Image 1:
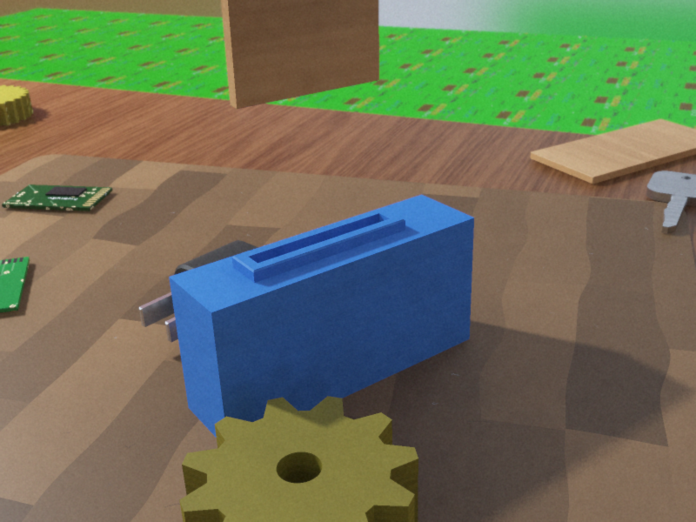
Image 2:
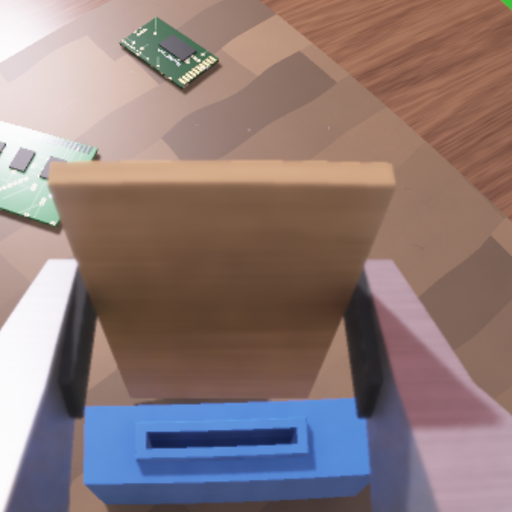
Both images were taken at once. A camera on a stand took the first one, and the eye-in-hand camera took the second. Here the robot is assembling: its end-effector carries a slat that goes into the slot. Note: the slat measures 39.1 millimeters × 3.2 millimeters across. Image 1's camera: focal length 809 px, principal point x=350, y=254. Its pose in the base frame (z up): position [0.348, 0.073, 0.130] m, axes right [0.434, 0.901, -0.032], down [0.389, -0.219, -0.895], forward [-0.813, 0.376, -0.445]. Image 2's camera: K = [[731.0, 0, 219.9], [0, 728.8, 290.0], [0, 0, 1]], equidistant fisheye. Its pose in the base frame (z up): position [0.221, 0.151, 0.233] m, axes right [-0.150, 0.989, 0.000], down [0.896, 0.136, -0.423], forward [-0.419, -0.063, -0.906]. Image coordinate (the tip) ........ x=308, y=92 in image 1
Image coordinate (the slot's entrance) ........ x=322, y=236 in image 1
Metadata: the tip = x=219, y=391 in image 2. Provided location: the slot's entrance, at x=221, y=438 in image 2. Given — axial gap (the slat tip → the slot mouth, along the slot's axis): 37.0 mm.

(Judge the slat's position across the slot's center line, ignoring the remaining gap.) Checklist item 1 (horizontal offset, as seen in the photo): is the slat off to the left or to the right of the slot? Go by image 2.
Left
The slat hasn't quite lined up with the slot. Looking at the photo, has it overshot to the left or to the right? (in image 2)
It has overshot to the left.
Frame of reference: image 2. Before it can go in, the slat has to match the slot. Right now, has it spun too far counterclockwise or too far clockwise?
clockwise
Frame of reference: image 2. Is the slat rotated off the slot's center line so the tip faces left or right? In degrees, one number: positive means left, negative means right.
0
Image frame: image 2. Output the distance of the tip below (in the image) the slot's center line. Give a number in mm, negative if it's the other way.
-1.8
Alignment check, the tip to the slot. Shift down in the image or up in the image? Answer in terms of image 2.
Down
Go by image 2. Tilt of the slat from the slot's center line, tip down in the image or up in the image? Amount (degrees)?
Up, 1°
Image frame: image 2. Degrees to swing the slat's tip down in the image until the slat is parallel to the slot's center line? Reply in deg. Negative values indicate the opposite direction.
1
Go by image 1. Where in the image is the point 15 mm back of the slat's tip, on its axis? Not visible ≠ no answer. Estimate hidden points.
x=305, y=27
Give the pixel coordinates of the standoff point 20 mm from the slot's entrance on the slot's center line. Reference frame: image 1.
x=318, y=162
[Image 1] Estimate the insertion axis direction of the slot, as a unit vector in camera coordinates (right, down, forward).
[0.03, 0.89, 0.45]
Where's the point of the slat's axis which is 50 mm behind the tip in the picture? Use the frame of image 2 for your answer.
x=220, y=302
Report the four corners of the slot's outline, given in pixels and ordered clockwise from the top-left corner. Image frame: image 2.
x=146, y=432, x=296, y=427, x=297, y=443, x=146, y=448
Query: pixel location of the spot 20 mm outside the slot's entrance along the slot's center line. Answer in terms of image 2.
x=222, y=419
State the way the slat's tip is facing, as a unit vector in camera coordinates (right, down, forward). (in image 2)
[-0.01, 0.41, 0.91]
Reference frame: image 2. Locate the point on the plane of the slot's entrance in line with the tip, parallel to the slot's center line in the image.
x=219, y=432
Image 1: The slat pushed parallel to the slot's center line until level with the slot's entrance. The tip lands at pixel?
x=316, y=235
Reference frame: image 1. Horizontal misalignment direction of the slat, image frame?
left
